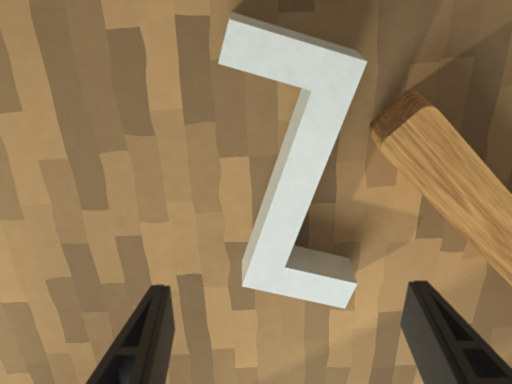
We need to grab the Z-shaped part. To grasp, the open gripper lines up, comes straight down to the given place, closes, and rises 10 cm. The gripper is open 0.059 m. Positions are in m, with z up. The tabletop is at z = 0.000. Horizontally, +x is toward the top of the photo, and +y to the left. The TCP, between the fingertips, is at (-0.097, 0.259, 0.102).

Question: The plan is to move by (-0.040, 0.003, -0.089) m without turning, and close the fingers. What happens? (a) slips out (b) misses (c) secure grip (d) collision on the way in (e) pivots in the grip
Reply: c
